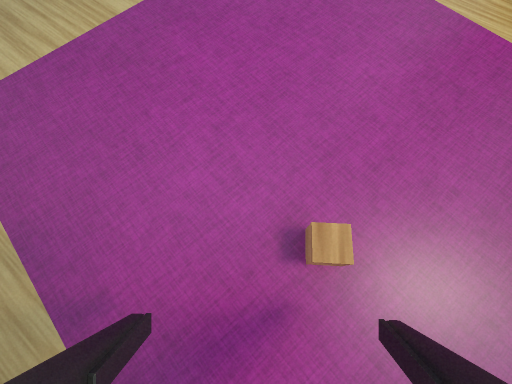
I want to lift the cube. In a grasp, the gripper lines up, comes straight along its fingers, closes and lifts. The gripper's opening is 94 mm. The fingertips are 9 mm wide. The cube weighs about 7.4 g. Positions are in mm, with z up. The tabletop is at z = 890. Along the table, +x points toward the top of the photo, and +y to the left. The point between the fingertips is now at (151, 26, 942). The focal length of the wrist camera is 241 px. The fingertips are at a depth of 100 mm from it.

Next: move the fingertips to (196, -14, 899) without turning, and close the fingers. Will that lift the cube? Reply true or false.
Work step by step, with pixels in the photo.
Open fingertips: (252, 233) and (399, 235)
Their height above the table: 9 mm
Way in: clear.
The fingers overlap it by 16 mm from their tips.
Width at the pads: 22 mm
Once gripped, the pads press on it head-on.
Weight: about 7.4 g
Center of mass: (327, 245)
The pads can hold that.
Answer: true
